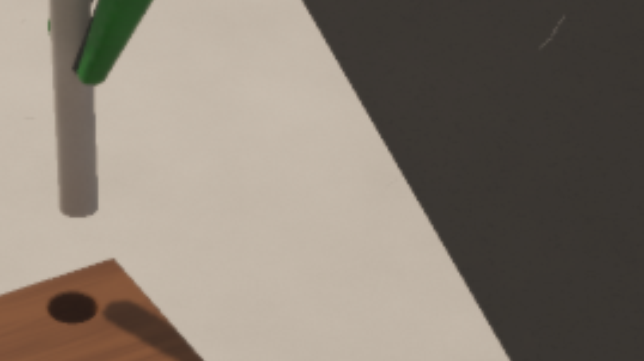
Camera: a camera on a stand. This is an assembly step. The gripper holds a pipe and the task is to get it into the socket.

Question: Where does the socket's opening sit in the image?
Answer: (72, 306)
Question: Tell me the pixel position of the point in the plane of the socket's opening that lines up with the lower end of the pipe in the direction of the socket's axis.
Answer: (80, 285)
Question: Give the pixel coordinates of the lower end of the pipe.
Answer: (78, 207)
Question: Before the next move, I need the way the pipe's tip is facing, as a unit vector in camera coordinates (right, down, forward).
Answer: [-0.01, 0.79, 0.61]
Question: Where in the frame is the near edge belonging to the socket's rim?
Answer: (73, 322)
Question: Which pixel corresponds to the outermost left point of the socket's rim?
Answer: (48, 307)
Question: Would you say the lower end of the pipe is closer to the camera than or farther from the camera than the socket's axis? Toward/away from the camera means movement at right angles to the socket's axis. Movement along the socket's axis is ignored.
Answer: farther
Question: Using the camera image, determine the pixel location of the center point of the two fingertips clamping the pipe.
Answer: (73, 59)
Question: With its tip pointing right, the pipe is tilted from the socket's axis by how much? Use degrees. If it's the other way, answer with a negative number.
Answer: 1
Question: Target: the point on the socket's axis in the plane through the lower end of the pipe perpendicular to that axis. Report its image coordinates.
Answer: (71, 227)
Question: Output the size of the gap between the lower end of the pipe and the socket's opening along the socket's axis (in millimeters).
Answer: 18.1 mm
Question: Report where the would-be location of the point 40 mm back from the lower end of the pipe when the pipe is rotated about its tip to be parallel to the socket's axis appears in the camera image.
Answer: (75, 17)
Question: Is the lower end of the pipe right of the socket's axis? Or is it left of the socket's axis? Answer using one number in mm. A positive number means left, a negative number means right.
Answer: -1.5
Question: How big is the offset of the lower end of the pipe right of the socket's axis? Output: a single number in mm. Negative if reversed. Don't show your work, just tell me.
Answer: 1.5
